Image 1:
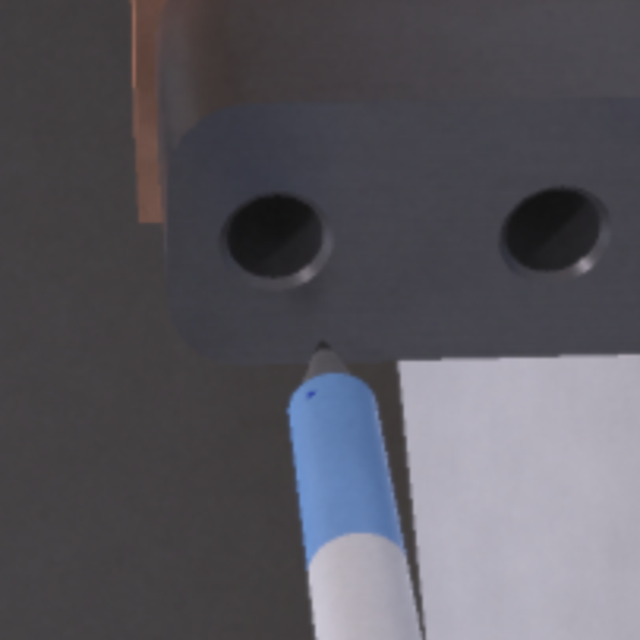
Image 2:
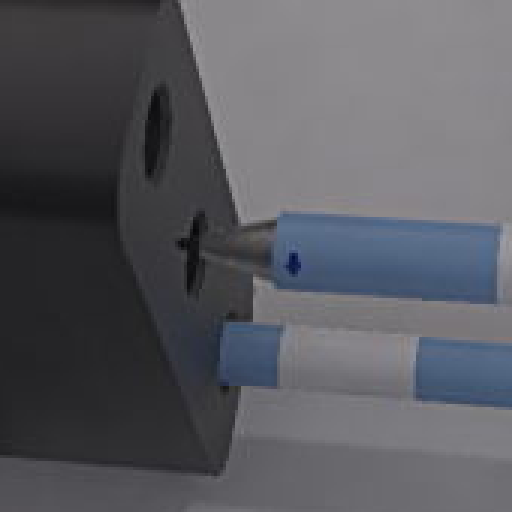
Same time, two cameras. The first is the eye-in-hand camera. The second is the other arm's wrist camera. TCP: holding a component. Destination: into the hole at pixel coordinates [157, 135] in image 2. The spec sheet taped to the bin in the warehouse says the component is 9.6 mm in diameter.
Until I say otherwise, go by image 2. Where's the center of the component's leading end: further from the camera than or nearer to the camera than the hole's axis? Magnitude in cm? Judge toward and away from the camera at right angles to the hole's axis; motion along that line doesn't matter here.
nearer, 0.08 cm
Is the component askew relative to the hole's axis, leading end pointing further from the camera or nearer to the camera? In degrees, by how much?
further, 1.3°
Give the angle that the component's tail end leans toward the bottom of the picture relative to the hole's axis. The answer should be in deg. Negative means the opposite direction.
-0.7
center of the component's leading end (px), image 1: (322, 343)
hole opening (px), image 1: (276, 241)
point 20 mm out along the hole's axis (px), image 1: (293, 338)
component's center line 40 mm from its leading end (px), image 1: (358, 572)
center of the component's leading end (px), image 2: (176, 243)
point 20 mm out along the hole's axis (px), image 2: (317, 147)
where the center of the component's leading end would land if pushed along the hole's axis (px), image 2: (146, 241)
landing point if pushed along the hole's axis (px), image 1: (318, 326)
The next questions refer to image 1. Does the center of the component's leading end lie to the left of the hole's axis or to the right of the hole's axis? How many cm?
right, 0.30 cm
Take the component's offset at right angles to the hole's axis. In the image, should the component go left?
Yes
